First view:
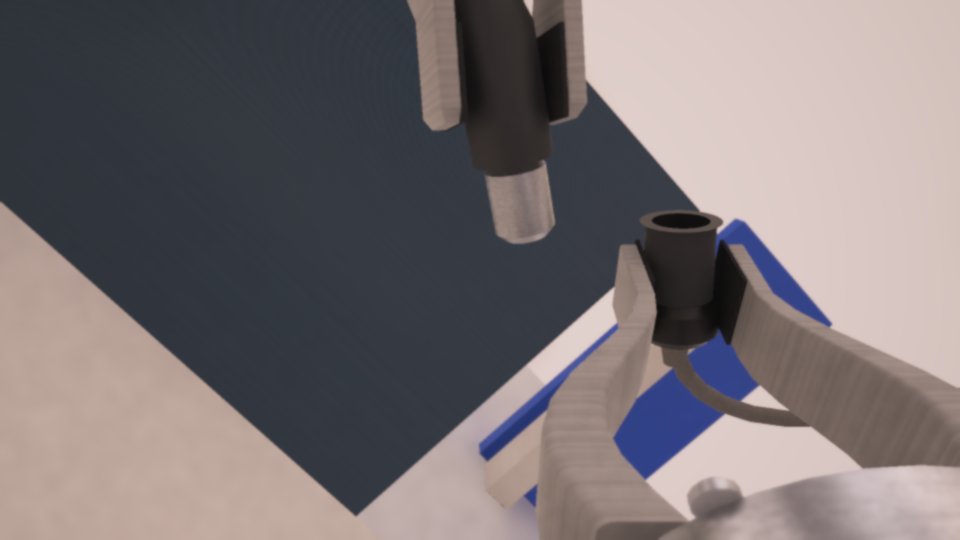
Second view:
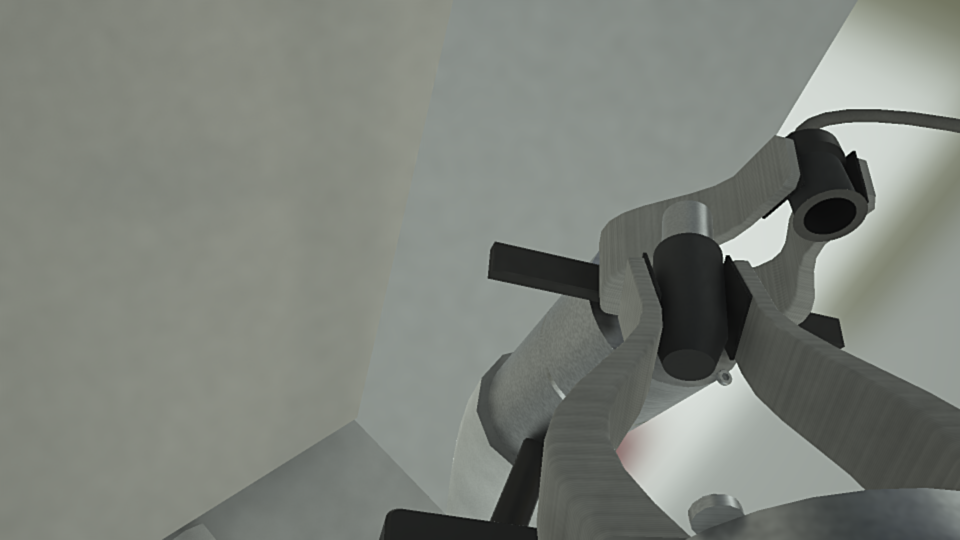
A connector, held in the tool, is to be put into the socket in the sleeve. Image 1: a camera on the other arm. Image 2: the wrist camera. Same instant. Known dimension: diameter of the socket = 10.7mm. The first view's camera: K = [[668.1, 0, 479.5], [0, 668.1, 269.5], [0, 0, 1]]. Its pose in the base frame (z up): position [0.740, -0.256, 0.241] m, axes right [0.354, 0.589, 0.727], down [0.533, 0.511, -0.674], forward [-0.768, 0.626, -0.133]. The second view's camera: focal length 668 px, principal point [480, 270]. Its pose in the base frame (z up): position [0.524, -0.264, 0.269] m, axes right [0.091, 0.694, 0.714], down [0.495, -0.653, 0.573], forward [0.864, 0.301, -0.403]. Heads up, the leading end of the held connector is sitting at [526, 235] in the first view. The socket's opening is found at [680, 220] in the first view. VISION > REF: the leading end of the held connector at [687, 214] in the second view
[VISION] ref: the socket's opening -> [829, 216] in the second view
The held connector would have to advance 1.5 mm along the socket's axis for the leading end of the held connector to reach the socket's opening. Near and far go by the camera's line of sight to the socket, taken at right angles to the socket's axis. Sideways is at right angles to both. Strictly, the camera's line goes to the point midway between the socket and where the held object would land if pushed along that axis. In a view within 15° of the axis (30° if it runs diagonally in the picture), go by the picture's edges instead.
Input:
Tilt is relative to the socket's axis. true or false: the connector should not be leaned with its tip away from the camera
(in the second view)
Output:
true
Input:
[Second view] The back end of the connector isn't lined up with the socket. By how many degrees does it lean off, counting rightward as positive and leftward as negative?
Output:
-7°
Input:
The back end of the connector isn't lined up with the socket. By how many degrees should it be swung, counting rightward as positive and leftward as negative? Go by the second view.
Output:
+7°
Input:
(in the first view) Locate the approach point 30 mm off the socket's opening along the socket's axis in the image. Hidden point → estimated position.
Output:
[688, 54]
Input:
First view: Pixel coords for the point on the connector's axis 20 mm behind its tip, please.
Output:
[507, 123]
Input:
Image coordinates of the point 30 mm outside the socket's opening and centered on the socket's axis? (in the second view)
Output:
[876, 321]
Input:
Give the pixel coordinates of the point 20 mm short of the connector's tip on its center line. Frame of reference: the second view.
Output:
[687, 278]
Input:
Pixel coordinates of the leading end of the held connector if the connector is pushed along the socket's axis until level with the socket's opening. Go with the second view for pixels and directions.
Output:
[686, 210]
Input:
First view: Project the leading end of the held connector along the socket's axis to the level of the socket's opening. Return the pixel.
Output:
[526, 243]
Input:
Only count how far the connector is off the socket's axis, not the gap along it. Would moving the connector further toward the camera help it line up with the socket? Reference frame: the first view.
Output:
No
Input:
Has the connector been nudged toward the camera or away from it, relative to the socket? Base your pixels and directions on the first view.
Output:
Toward it
